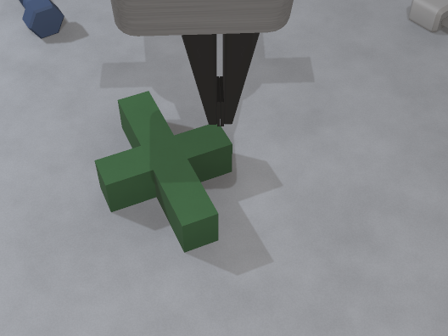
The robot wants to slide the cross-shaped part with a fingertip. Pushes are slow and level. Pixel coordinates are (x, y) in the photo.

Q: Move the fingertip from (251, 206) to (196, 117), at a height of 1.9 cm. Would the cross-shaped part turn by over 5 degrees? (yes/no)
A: yes
